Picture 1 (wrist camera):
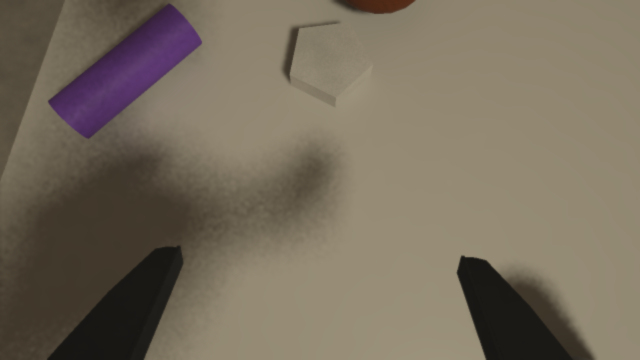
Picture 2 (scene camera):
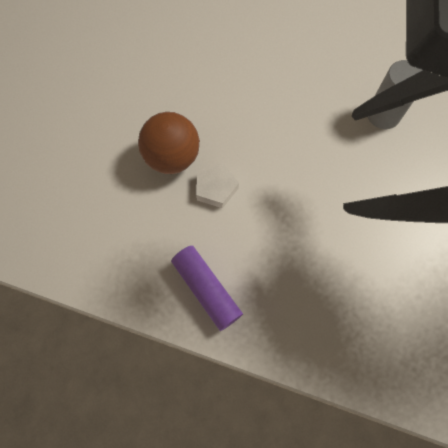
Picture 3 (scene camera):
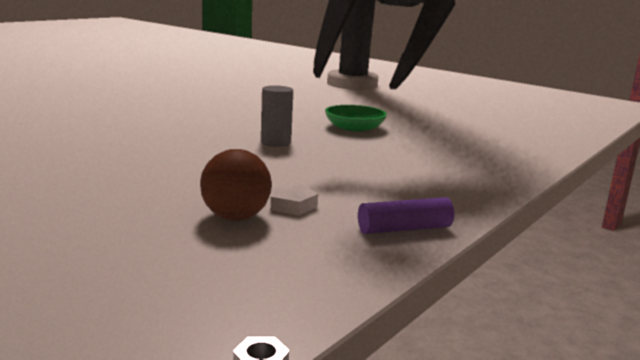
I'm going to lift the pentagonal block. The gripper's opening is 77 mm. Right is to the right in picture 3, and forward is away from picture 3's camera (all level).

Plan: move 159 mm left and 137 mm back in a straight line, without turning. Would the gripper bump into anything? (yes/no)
no
